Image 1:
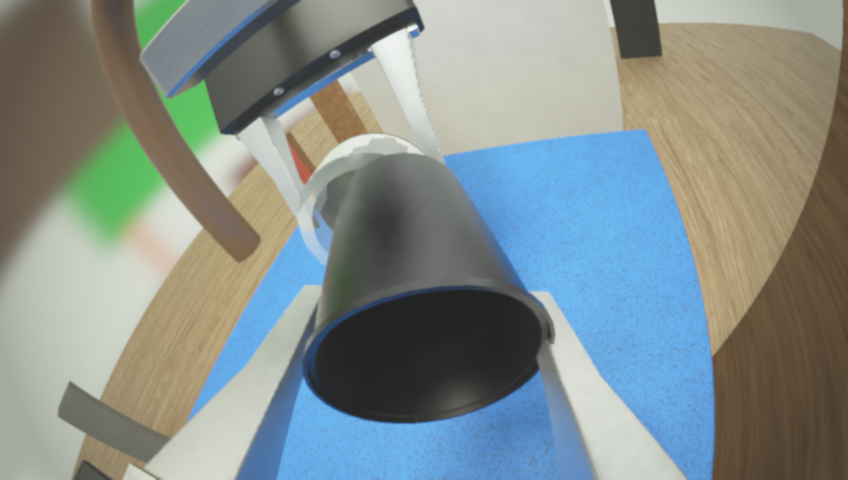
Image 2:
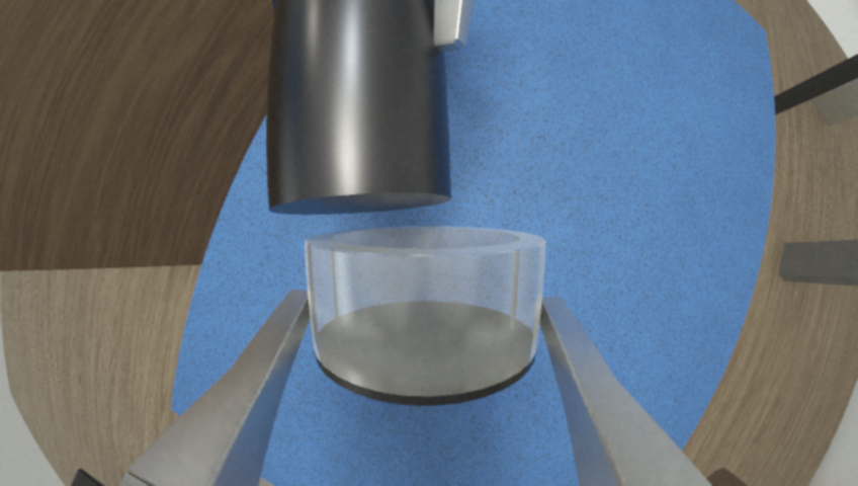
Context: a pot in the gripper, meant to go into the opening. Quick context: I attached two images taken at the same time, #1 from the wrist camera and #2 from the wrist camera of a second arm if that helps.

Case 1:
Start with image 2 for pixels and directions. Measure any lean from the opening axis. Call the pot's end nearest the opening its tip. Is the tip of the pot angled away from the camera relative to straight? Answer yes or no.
no
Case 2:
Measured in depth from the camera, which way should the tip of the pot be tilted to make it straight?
Away from the camera
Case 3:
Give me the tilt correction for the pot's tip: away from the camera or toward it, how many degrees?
Away from the camera, 6°
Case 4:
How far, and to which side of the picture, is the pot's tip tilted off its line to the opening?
3° to the right
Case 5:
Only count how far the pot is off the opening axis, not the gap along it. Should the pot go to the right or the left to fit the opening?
It should go to the right.
